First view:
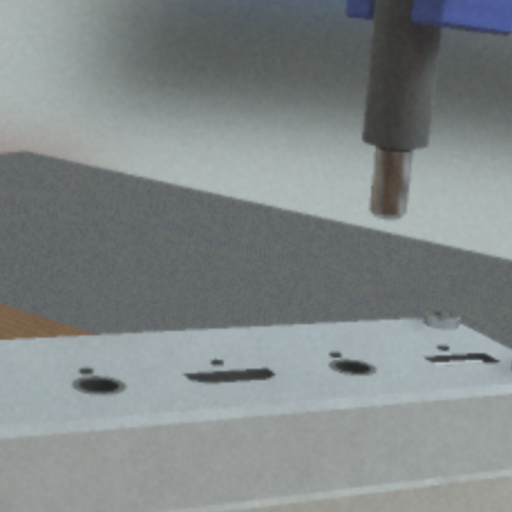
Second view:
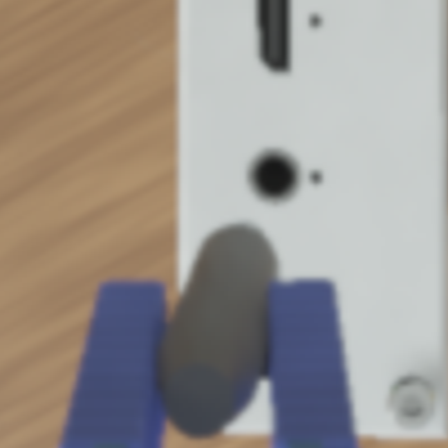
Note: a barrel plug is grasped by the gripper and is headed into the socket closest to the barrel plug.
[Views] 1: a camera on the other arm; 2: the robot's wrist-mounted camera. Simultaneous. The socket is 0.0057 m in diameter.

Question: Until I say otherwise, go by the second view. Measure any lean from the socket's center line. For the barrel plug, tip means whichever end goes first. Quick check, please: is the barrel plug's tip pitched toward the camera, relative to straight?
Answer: No

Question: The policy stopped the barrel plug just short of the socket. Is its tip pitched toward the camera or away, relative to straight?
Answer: Its tip is pitched away from the camera.

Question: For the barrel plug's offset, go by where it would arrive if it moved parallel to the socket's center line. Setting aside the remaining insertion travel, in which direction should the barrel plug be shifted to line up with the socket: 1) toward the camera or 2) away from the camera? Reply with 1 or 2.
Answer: 1

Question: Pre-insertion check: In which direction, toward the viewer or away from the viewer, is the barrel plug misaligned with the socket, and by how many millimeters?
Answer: Away from the viewer, 1 mm

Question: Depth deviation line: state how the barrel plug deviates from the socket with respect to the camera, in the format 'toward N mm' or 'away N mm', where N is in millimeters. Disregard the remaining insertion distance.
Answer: away 1 mm

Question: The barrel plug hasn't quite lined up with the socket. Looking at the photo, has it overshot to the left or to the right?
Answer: It has overshot to the left.

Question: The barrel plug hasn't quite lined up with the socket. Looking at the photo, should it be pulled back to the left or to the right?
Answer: It should be pulled back to the right.

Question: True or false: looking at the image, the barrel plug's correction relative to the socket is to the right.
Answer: True

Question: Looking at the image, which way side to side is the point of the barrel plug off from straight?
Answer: Right

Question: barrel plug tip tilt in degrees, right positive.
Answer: 2.5
